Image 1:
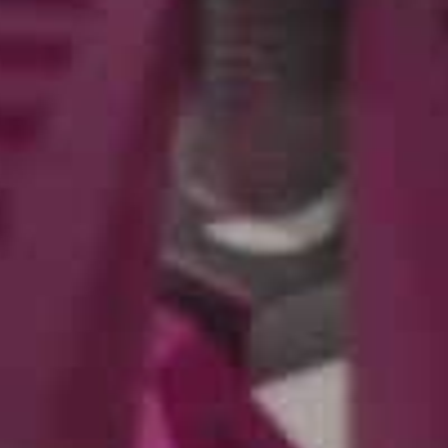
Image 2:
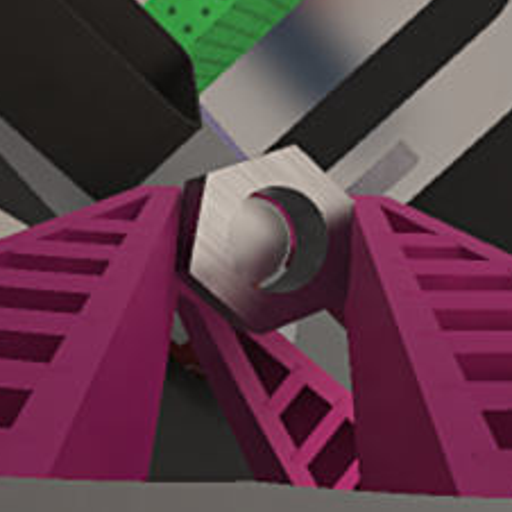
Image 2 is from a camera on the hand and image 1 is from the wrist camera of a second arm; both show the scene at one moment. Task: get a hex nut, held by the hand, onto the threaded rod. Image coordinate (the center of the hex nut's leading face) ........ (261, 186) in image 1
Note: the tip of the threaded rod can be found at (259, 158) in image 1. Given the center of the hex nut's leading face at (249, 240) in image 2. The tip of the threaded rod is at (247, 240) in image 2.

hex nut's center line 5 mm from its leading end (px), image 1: (252, 243)
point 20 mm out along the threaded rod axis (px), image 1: (248, 348)
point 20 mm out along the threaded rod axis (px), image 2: (293, 234)
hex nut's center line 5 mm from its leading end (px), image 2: (266, 239)
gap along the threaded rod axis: 3 mm
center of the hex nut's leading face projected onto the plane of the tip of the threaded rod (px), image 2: (244, 241)
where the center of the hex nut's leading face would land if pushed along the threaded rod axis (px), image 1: (263, 156)
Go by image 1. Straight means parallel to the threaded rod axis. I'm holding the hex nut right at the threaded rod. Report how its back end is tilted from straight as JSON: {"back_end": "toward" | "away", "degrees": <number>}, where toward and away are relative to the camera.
{"back_end": "toward", "degrees": 6}
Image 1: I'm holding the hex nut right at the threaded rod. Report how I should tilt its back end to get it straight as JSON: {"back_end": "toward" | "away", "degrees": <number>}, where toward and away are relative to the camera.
{"back_end": "away", "degrees": 6}
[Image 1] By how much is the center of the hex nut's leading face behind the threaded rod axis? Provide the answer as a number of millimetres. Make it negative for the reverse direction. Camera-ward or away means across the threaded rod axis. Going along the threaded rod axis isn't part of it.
0
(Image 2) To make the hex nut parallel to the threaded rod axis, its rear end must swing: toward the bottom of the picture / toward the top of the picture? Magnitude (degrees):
1° up
